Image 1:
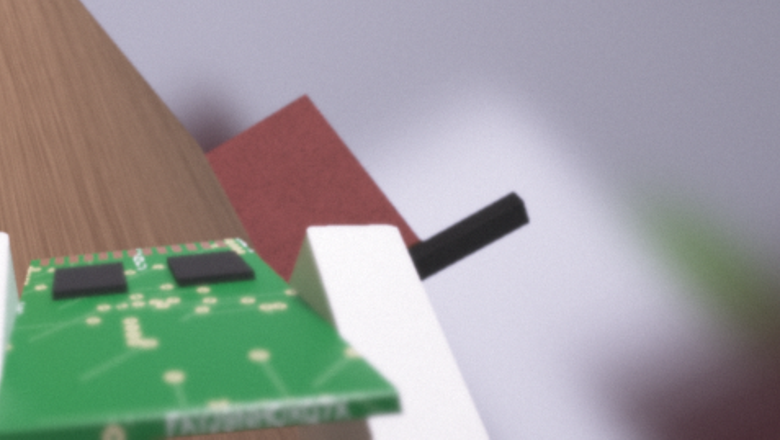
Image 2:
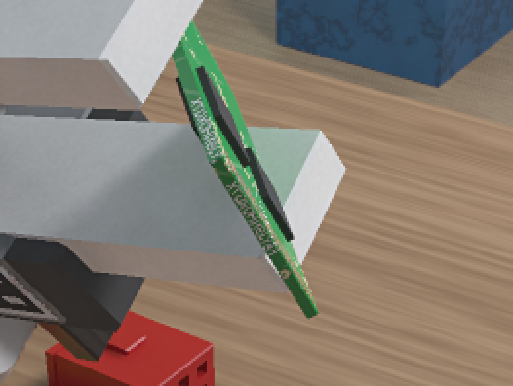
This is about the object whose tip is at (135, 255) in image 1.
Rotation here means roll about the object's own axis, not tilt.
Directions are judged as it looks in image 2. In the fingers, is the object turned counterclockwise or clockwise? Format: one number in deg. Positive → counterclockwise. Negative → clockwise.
-5
